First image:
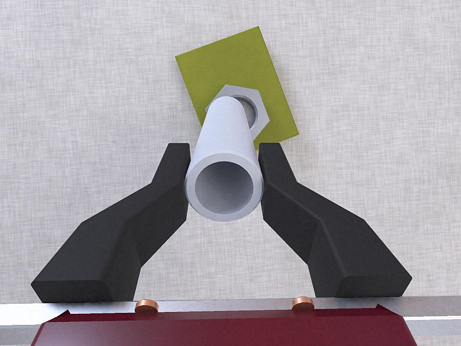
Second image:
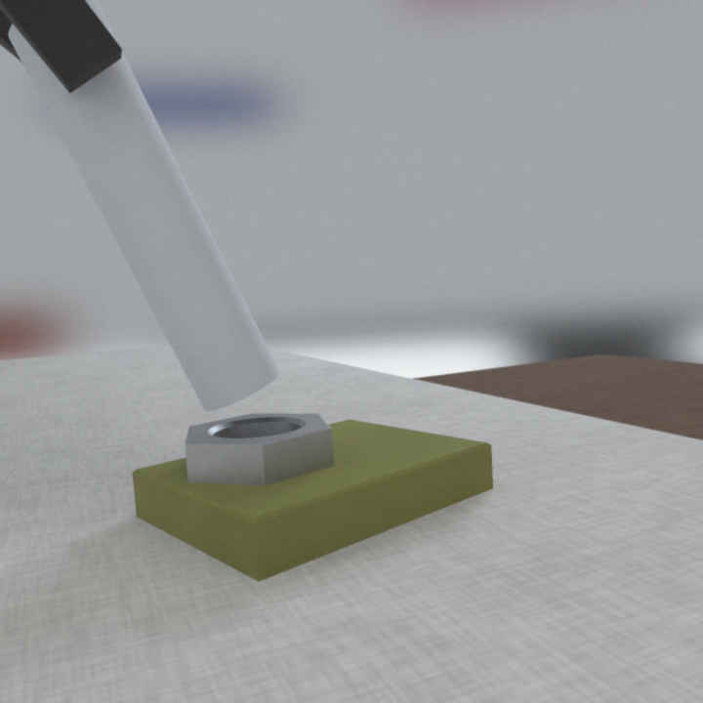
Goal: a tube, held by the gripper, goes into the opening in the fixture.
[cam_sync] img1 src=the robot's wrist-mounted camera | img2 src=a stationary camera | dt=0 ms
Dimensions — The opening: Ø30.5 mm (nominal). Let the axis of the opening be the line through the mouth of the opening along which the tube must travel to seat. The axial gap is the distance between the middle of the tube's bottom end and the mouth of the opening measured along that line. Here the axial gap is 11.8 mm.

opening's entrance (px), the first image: [237, 115]
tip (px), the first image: [226, 115]
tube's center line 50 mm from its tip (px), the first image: [225, 131]
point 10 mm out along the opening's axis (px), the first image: [238, 112]
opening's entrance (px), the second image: [257, 426]
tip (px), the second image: [242, 390]
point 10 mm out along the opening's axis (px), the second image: [255, 398]
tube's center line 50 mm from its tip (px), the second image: [176, 260]
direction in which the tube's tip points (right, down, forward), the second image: [0.41, 0.89, 0.21]
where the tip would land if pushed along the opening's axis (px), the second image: [244, 423]
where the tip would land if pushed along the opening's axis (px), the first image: [226, 118]

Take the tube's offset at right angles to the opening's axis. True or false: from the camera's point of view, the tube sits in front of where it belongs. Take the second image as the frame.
False

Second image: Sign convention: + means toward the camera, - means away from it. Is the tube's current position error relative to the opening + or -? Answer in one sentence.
The error is -.

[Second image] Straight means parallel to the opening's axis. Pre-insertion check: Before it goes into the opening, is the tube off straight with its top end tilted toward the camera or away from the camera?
Its top end is tilted 4° toward the camera.

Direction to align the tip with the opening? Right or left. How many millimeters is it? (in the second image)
right, 4 mm

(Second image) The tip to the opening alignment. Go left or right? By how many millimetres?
right, 4 mm

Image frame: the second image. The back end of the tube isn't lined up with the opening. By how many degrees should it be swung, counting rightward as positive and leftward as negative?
+22°

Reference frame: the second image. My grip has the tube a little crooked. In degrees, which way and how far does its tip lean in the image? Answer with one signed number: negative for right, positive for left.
-22°

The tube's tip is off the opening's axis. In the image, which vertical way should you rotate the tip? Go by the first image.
Down

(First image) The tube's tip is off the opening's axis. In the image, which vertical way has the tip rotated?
Up
